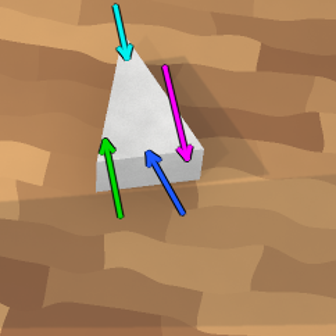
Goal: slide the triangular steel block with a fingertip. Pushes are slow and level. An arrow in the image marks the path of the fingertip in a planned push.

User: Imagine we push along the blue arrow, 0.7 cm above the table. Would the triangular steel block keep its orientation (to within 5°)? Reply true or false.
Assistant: true
